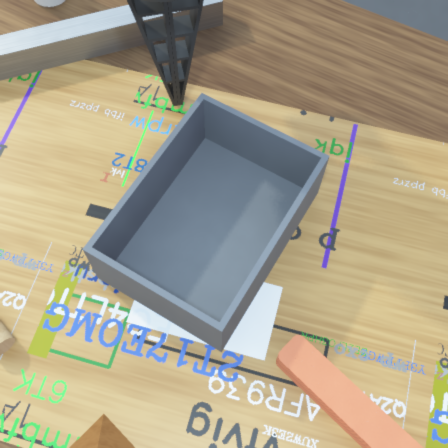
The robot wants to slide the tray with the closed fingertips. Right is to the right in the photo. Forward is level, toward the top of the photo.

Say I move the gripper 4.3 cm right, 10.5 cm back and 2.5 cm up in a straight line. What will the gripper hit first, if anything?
The tray
